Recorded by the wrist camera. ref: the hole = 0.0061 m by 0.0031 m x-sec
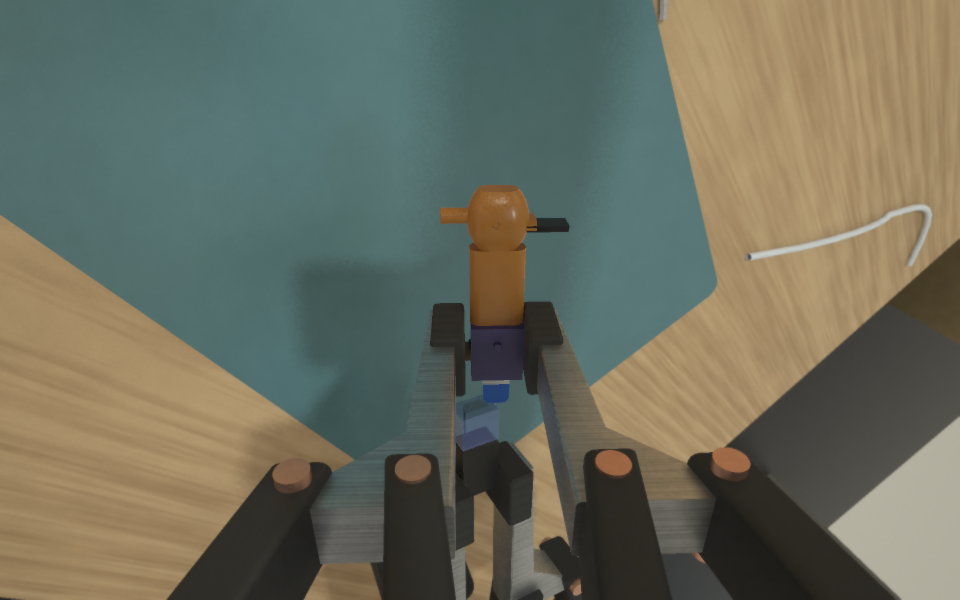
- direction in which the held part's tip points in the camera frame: [0.00, 0.90, 0.44]
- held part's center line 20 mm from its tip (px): (496,317)
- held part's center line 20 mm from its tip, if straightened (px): (496,319)
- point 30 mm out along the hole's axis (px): (473,280)
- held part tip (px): (495,400)
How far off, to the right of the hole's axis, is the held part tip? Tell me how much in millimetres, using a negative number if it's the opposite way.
4.5
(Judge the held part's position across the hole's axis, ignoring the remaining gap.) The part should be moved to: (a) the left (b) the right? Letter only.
a
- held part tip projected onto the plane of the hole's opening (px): (495,405)
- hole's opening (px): (474,405)
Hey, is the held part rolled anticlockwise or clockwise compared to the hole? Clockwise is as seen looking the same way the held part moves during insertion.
clockwise
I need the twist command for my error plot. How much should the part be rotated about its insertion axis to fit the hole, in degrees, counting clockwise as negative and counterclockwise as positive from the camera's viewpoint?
26°
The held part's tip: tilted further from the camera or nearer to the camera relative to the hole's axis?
nearer
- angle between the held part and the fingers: 92°
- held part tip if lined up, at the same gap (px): (474,400)
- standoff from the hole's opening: 1.5 mm
